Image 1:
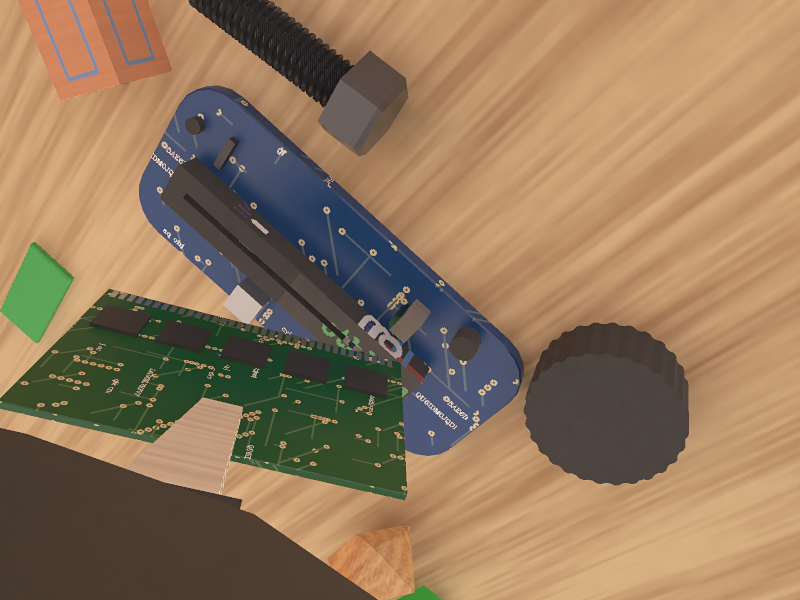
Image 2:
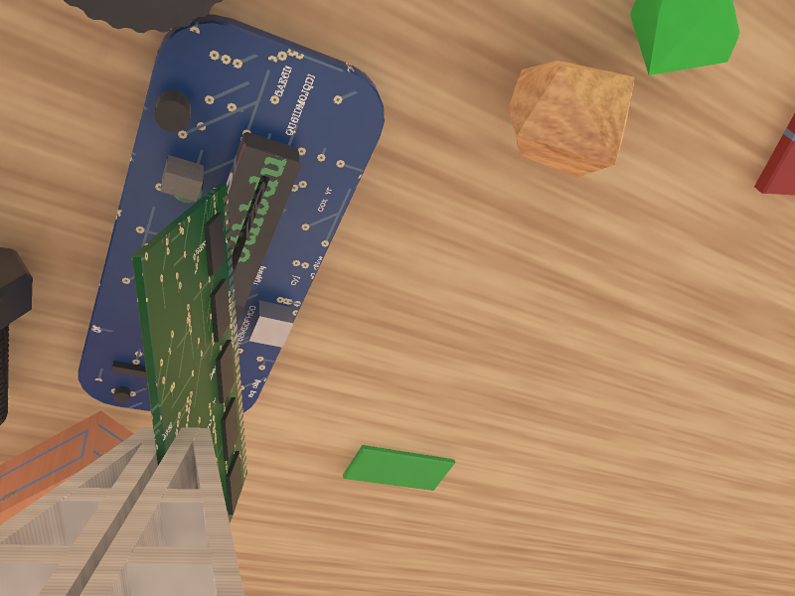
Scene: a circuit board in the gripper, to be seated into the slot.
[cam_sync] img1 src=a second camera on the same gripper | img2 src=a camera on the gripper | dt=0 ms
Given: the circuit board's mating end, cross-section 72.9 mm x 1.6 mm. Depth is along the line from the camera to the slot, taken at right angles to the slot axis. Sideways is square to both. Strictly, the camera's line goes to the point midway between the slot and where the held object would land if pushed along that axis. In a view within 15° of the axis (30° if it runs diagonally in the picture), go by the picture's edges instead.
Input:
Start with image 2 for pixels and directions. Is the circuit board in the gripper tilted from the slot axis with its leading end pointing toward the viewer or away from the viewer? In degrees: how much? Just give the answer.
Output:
away, 18 degrees
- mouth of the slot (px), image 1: (289, 289)

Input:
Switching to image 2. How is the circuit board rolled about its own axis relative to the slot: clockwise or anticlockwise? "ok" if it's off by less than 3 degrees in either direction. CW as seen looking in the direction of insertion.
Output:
anticlockwise

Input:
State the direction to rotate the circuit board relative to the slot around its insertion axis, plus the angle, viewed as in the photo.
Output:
clockwise, 22°
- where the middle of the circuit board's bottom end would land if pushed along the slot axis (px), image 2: (234, 297)

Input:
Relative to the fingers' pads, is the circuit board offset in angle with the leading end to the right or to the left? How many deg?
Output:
0 degrees
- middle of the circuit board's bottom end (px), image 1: (258, 329)
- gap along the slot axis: 15.5 mm
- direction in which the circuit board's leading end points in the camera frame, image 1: [-0.02, -0.39, 0.92]
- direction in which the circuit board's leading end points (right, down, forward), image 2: [0.00, -0.36, 0.93]
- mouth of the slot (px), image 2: (219, 299)
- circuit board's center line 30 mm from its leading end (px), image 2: (199, 405)
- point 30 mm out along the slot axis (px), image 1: (226, 346)
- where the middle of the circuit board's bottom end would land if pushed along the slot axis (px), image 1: (288, 301)
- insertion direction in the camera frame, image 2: [-0.18, -0.64, 0.75]
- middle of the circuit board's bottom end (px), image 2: (234, 339)

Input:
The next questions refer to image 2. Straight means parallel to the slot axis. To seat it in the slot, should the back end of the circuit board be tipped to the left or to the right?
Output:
right

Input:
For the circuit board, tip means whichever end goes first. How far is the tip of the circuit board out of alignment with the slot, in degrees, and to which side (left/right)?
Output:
13 degrees, right
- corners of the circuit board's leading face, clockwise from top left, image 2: (219, 190), (227, 190), (247, 467), (240, 467)
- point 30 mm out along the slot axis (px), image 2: (217, 388)

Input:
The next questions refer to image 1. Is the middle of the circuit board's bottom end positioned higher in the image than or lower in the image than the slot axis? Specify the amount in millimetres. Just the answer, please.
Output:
lower, 2.0 mm

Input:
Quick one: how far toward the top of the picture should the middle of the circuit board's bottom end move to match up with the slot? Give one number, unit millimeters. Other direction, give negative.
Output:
2.0
